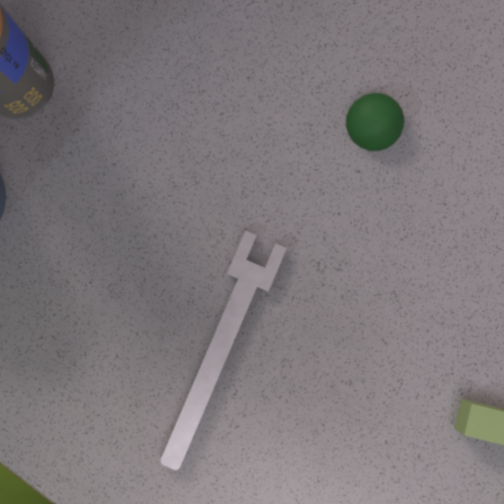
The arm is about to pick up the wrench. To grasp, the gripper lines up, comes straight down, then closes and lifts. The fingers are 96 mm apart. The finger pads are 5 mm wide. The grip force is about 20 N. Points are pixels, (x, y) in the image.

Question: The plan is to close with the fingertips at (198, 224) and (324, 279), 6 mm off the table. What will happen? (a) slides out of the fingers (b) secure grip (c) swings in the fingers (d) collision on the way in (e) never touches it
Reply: b
